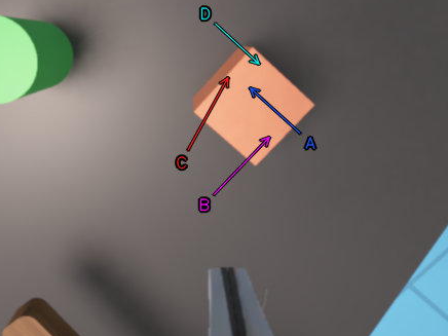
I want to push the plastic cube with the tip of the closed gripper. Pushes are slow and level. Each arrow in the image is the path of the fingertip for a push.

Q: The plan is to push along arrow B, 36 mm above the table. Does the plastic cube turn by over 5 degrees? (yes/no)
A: yes
